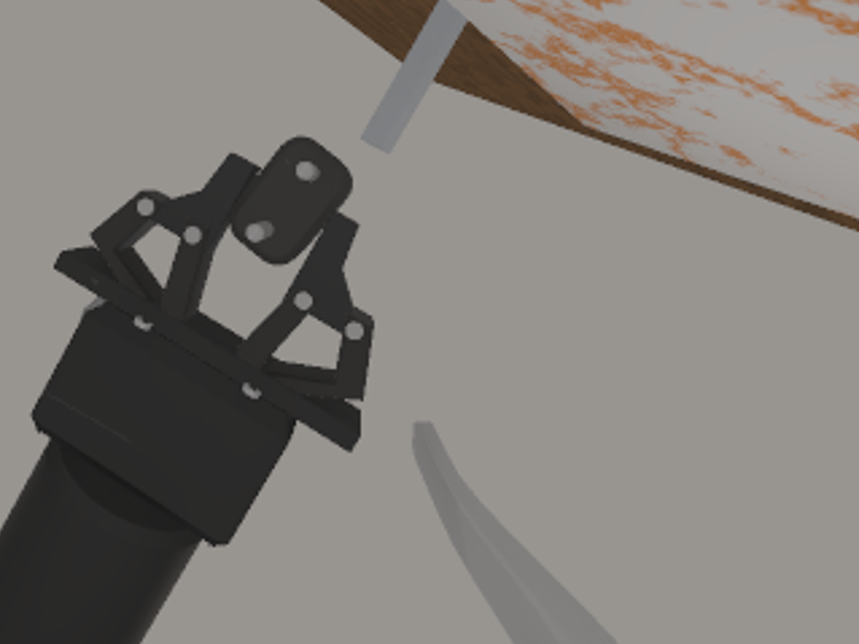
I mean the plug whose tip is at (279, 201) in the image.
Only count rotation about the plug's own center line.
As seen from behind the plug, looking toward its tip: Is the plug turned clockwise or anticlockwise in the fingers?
anticlockwise
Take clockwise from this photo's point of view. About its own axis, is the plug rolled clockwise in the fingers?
yes
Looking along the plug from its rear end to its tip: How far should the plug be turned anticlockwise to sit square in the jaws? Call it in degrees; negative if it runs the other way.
-9.3
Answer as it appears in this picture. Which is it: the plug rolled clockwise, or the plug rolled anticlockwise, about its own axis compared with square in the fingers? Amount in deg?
clockwise, 9.3°
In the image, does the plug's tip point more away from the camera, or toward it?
toward
